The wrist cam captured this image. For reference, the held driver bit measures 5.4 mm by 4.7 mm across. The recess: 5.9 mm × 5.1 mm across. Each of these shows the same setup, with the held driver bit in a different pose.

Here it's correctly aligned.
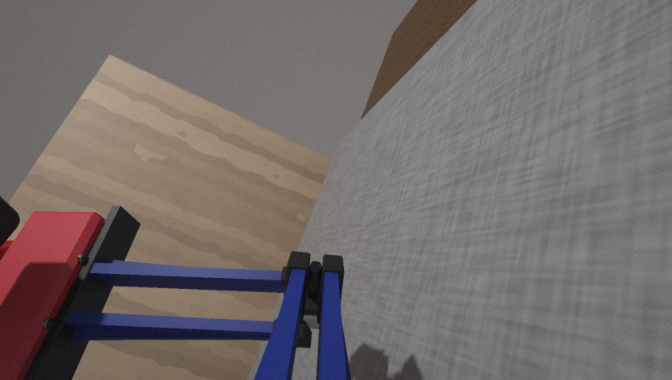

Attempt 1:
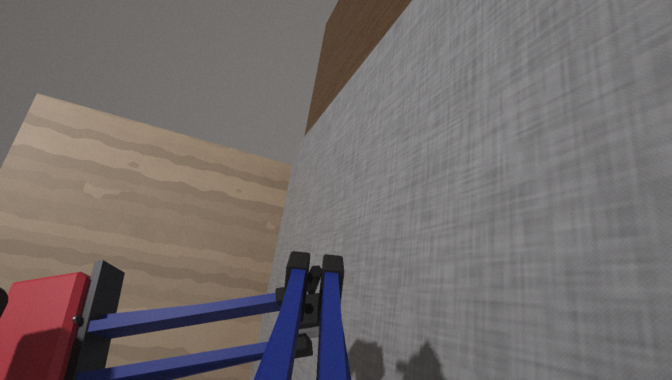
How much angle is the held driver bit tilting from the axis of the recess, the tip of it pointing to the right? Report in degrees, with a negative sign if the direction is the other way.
-2
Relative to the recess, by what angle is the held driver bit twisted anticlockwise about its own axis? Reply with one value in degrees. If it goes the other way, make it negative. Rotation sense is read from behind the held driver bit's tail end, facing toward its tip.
-1

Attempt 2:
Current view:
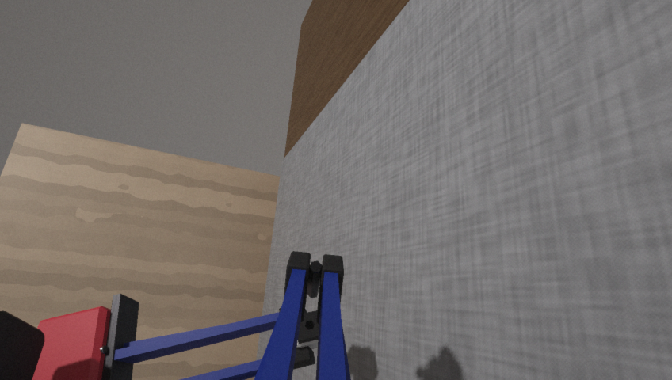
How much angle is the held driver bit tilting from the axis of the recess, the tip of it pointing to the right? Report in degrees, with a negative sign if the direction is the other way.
0
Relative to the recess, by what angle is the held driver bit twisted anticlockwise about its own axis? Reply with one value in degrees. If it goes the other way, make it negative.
0

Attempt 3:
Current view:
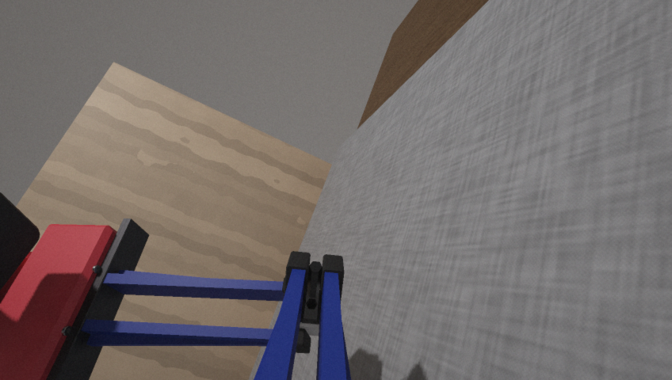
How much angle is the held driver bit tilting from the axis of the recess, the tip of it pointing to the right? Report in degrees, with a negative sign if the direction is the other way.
0
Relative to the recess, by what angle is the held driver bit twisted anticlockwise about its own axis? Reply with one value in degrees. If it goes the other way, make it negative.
0

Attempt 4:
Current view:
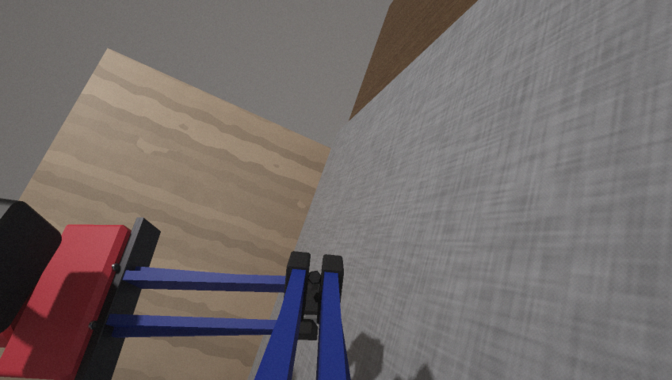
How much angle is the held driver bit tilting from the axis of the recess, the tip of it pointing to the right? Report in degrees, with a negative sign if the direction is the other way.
1
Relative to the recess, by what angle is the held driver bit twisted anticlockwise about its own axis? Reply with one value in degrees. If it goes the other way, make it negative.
13

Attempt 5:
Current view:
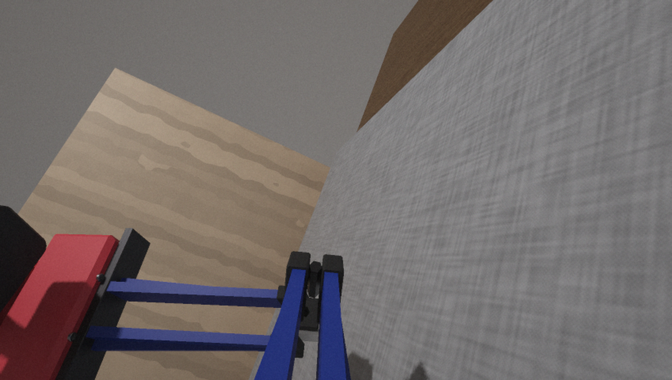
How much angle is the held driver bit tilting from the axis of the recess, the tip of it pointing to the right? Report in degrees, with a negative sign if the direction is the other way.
0
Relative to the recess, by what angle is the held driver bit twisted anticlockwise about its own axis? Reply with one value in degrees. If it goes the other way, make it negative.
-9

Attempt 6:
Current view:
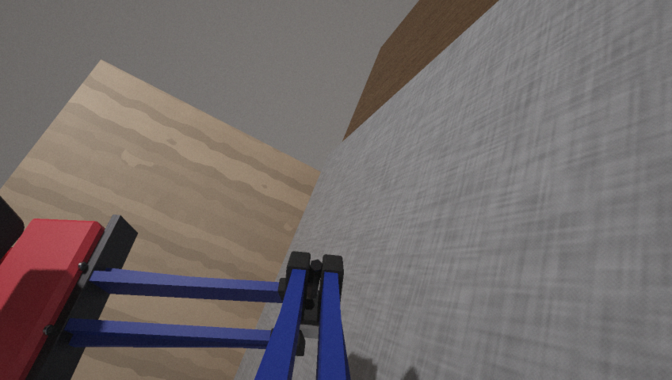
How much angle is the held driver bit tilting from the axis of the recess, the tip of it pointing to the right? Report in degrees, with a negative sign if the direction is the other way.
2
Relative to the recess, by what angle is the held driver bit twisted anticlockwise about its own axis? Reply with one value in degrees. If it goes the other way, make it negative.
21

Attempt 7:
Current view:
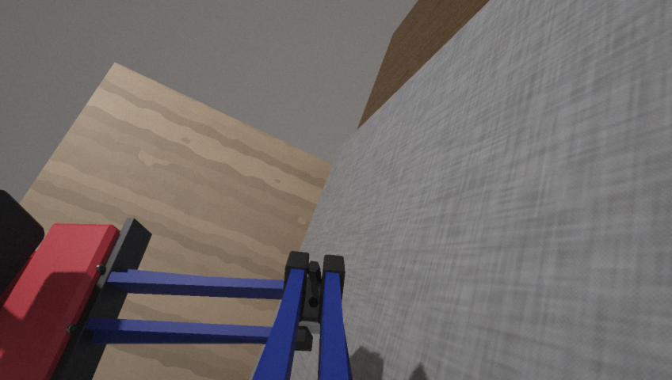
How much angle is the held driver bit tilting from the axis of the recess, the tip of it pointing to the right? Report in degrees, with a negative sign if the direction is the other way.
6
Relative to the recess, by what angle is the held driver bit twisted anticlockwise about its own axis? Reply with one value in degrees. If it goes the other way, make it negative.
-5
